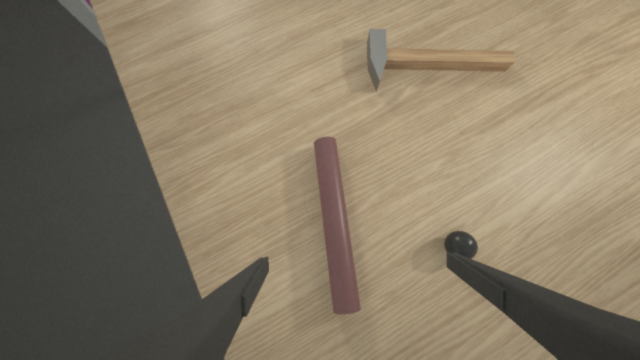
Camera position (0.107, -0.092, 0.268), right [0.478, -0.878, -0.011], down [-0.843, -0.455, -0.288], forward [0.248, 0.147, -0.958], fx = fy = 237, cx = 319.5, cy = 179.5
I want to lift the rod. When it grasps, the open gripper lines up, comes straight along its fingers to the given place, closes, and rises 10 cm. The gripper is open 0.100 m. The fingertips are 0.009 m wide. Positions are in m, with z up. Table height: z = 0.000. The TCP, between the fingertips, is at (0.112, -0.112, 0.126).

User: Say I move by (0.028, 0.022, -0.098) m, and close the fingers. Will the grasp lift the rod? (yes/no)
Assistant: no

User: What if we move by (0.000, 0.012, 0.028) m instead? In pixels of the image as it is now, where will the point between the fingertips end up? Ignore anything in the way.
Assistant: (341, 250)

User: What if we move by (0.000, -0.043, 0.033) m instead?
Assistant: (465, 319)

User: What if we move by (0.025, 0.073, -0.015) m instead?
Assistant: (275, 174)

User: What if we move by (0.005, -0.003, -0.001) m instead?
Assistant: (365, 256)
